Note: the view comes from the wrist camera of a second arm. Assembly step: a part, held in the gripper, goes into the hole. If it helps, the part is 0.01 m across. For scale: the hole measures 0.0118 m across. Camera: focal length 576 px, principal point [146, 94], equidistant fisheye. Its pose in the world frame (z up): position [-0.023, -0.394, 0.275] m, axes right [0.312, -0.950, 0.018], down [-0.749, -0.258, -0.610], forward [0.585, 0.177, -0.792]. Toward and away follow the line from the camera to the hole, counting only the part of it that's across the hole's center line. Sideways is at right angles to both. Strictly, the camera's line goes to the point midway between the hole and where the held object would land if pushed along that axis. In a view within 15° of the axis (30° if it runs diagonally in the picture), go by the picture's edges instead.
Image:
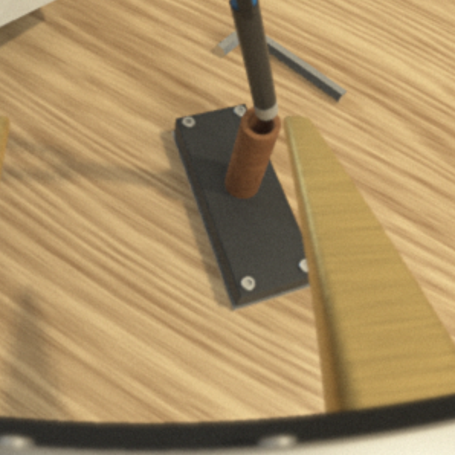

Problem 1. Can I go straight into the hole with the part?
Not yet. Swing the part's tail end 15.3° right and 8.0° away from the camera, pivoting on its lower end. Move the part 1 mm left. Then push it straight in.
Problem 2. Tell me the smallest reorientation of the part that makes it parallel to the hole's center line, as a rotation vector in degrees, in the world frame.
[16, 7, 0]
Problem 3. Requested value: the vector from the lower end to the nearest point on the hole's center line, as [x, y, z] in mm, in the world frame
[-0.3, 0.9, 0.0]
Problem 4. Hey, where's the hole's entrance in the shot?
[261, 122]
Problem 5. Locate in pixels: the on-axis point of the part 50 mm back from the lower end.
[251, 35]
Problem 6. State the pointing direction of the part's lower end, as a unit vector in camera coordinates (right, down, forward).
[0.28, 0.56, 0.78]
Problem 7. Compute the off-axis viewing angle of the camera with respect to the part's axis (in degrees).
33.3°
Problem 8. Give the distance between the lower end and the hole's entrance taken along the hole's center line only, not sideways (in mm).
8 mm
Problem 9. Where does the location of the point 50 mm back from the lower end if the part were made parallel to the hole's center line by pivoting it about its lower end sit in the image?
[291, 28]
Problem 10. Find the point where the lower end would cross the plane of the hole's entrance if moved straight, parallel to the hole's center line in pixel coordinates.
[263, 122]
